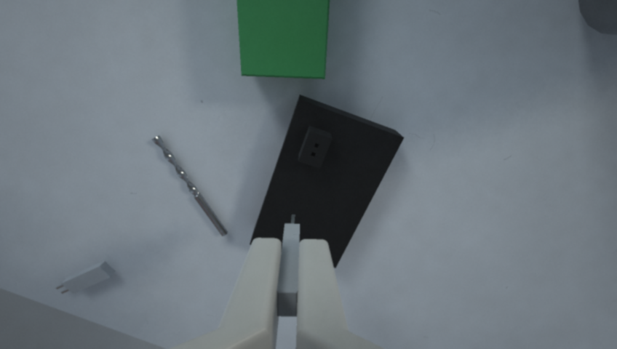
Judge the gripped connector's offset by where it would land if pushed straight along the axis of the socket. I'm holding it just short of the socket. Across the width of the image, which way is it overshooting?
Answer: To the left.

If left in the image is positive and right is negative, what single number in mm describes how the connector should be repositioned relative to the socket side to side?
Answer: -7 mm

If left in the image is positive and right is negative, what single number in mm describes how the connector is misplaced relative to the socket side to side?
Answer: +7 mm

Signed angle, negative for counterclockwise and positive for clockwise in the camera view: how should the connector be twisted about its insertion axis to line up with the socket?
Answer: 17.6°

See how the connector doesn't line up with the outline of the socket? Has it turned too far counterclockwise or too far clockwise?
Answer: counterclockwise

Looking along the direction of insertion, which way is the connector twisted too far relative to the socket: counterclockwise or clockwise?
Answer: counterclockwise

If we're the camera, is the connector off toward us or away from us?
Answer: away from us

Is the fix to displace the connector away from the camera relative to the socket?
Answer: No
